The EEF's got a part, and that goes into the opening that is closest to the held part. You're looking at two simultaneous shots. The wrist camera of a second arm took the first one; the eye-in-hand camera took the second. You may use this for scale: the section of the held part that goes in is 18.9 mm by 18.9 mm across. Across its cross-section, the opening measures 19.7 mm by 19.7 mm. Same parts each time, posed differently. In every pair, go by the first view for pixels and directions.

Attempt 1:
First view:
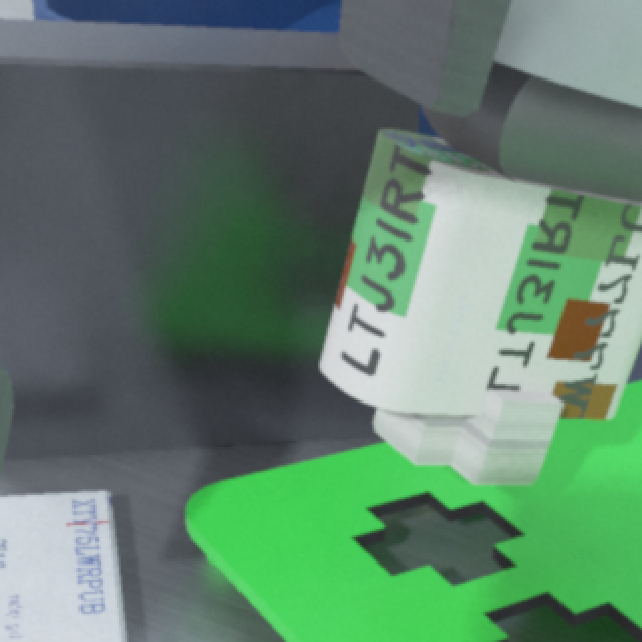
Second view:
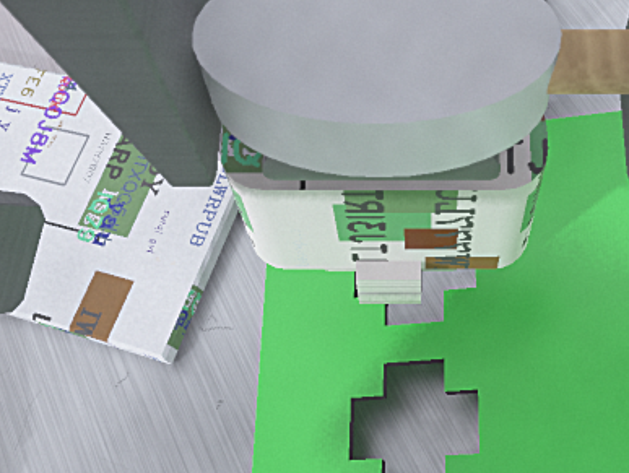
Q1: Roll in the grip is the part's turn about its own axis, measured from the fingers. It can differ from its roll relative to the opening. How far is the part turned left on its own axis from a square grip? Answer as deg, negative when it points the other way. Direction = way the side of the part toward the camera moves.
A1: 0
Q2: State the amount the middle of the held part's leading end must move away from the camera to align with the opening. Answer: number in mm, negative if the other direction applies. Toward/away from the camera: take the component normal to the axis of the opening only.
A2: +1.9

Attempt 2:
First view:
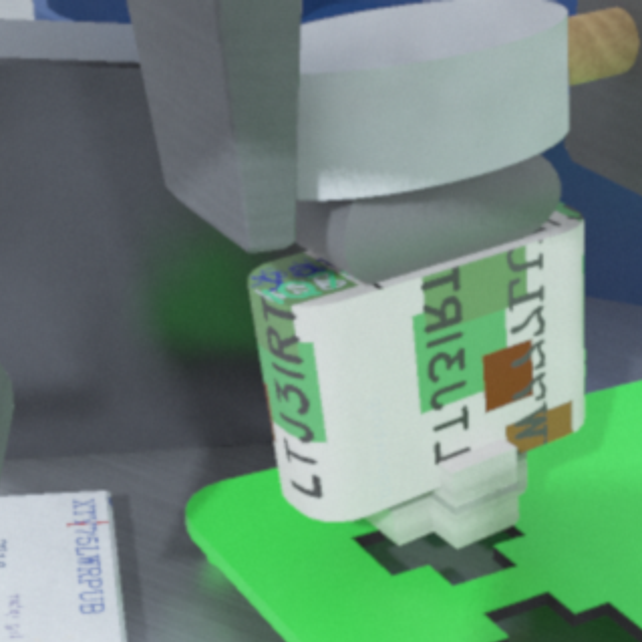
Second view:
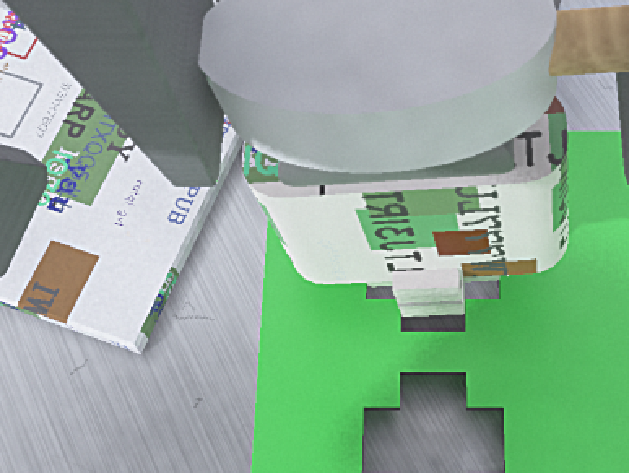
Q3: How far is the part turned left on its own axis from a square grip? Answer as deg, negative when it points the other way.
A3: 0
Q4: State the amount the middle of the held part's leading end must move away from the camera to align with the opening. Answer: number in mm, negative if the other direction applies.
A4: 0.0

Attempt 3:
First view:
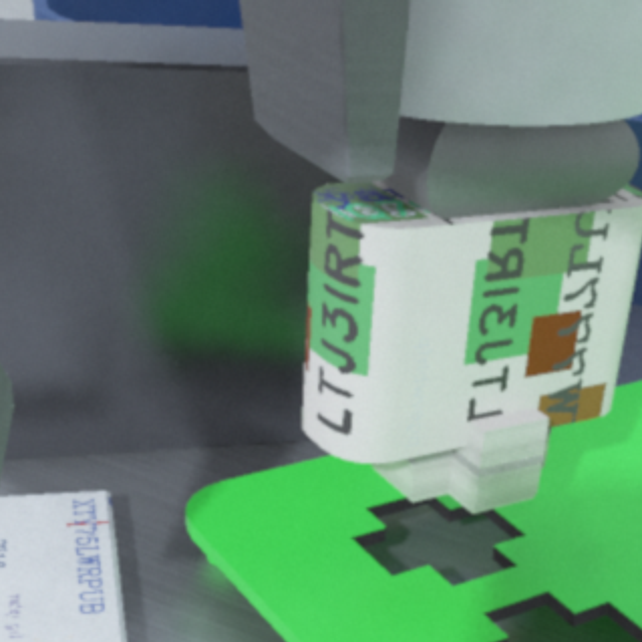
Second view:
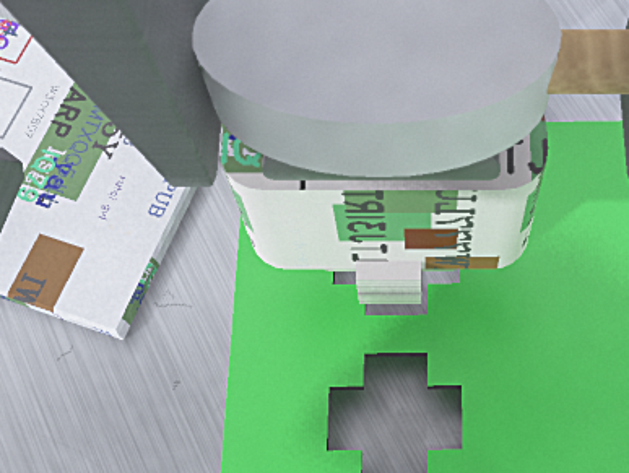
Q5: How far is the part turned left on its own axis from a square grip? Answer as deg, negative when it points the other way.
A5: 0
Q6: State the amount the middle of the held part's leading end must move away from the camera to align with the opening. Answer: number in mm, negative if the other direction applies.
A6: +2.2

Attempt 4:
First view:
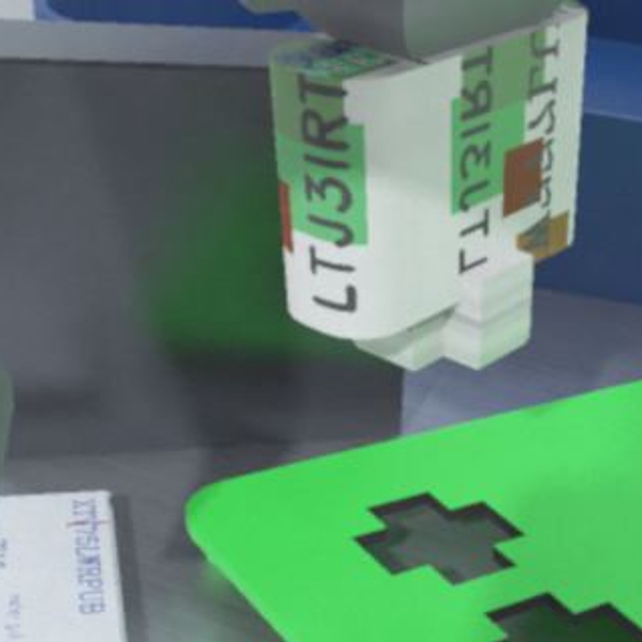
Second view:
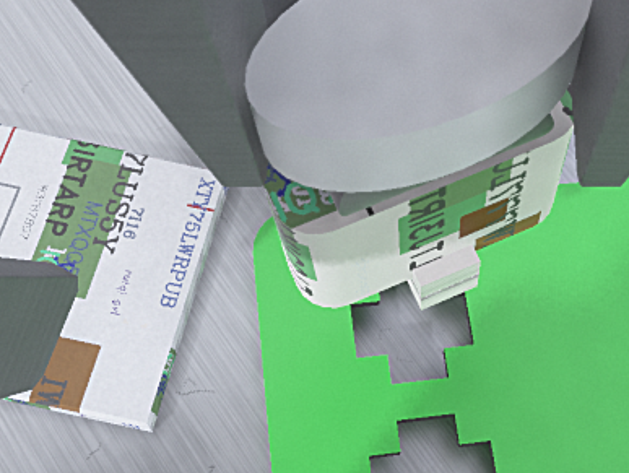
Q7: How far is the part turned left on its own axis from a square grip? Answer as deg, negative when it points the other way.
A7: -24
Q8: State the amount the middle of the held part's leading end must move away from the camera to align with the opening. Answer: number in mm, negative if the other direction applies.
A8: -2.6

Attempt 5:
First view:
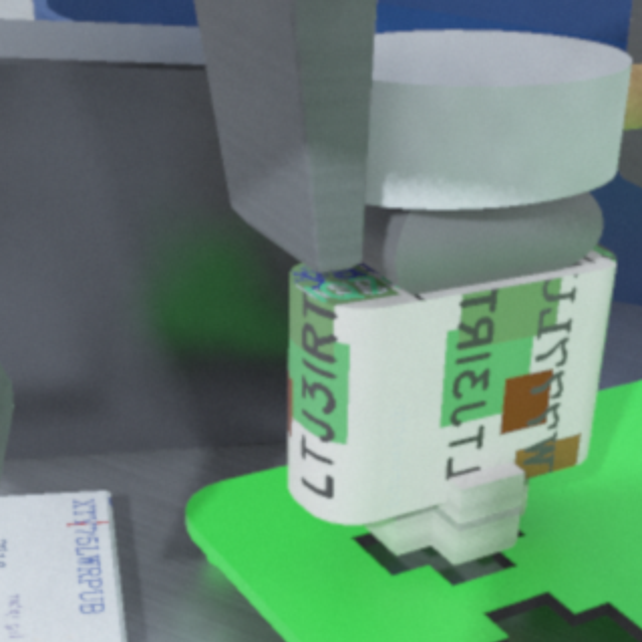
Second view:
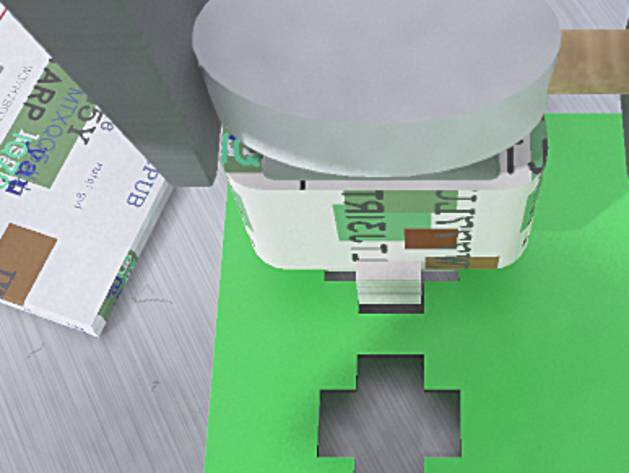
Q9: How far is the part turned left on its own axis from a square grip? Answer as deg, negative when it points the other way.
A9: 0
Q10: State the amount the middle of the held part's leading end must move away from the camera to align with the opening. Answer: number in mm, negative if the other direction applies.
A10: 0.0

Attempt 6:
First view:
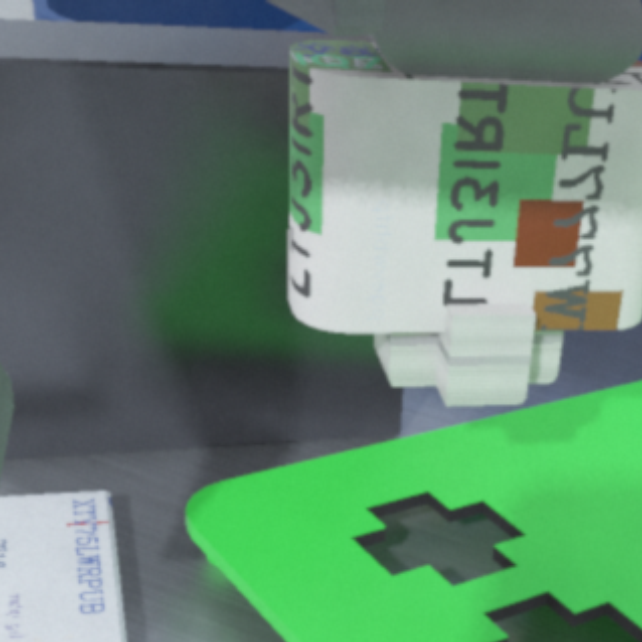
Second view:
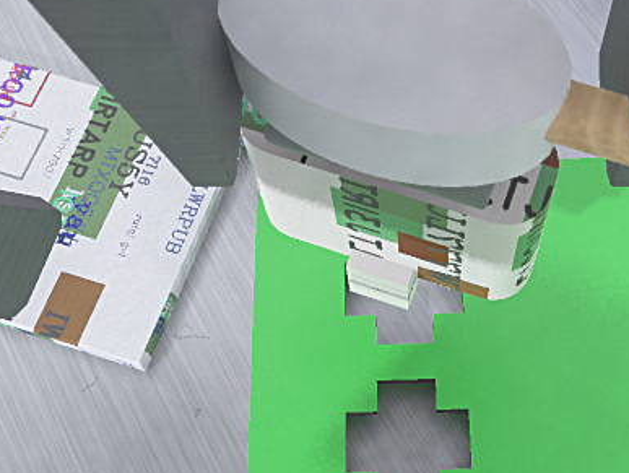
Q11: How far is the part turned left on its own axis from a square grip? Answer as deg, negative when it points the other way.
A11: +19
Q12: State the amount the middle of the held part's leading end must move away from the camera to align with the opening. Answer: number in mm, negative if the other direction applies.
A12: +1.7
